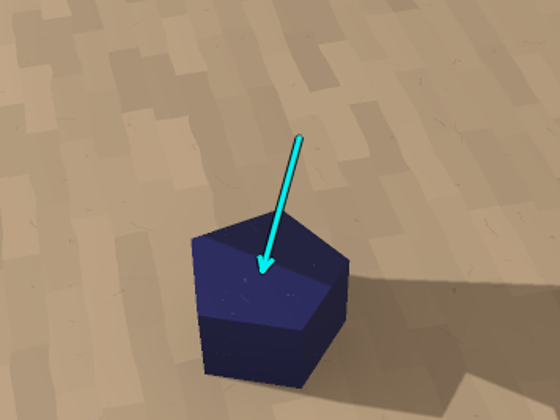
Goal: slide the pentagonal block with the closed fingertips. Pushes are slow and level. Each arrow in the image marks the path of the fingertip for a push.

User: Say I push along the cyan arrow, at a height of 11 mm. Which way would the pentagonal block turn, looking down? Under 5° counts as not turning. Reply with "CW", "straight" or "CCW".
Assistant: straight
